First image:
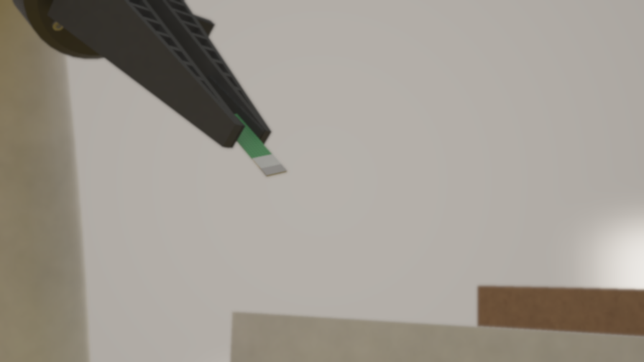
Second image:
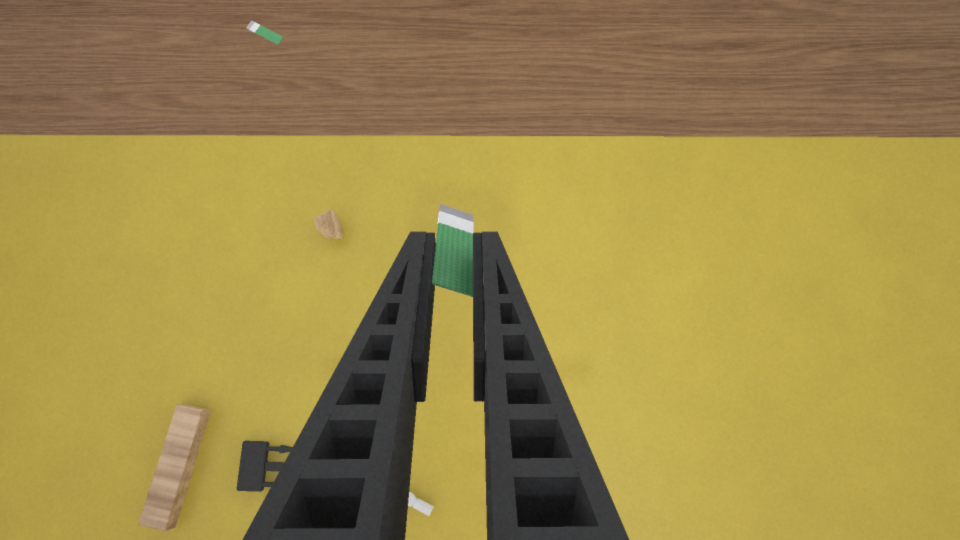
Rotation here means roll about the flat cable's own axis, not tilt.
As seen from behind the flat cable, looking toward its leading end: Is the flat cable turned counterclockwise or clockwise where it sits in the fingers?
clockwise

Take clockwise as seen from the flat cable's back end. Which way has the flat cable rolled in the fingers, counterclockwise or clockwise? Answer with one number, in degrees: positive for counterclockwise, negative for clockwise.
-21

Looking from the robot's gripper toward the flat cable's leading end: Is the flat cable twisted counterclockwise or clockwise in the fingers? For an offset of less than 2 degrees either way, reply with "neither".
clockwise

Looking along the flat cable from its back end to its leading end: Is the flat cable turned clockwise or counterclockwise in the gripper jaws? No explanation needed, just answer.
clockwise
